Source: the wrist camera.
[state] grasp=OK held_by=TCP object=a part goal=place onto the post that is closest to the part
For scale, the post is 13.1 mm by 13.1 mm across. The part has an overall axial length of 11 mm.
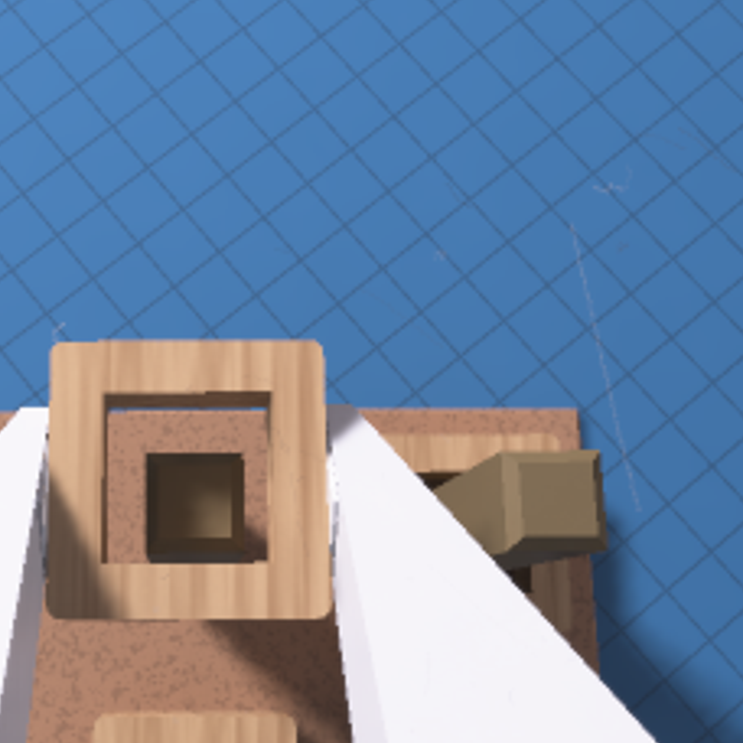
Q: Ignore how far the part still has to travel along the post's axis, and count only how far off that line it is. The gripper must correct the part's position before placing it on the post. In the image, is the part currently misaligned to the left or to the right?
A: To the left
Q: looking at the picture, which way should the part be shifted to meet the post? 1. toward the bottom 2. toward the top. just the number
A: 1
